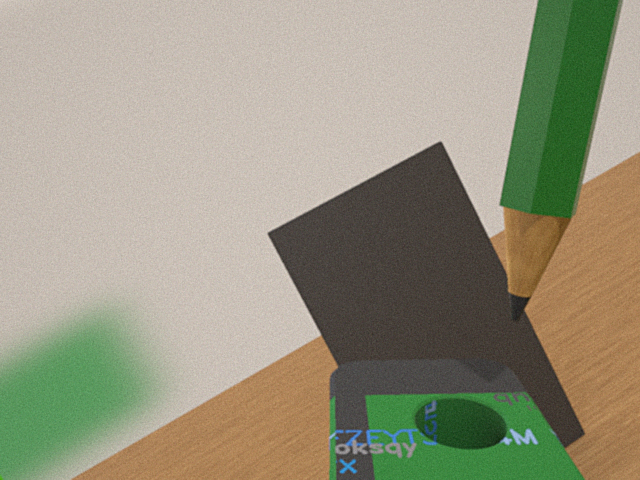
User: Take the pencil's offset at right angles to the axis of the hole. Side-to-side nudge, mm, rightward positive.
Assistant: -5.1 mm
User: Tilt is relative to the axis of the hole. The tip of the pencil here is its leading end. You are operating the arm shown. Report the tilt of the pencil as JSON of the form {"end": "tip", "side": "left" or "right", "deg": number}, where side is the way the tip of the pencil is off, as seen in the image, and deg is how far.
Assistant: {"end": "tip", "side": "left", "deg": 7}
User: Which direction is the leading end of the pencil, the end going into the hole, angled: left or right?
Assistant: left
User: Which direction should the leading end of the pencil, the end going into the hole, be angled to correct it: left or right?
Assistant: right
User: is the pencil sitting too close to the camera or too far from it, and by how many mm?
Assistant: too far from the camera, 5.2 mm
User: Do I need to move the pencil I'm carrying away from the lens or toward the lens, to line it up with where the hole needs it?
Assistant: I need to move it toward the lens.
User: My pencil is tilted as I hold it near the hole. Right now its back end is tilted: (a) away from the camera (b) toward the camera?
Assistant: a
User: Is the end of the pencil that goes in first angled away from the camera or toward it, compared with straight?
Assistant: toward
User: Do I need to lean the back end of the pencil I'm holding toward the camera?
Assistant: Yes.
